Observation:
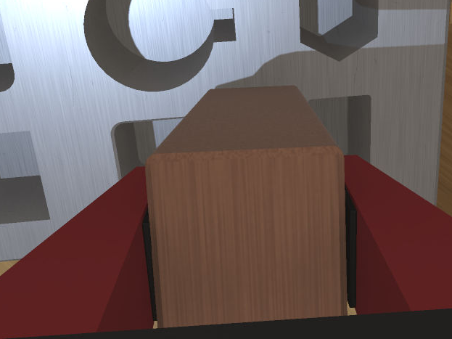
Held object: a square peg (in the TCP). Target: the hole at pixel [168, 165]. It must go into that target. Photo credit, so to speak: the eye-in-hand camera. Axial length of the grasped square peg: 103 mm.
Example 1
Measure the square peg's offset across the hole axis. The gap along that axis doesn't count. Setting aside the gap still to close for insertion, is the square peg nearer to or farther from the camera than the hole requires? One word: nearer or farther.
nearer
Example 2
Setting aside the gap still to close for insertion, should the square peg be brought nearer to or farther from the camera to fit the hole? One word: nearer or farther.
farther
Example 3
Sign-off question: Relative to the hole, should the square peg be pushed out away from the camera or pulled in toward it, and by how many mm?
Out away from the camera, 19 mm
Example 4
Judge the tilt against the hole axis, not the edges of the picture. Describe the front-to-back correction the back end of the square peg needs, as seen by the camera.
Leaning away from the camera
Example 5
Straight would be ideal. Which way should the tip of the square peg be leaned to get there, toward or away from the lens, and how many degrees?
Toward the lens, 12°
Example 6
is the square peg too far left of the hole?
no
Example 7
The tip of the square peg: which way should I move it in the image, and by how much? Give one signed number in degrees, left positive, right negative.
5°
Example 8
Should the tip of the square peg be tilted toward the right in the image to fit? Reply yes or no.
no
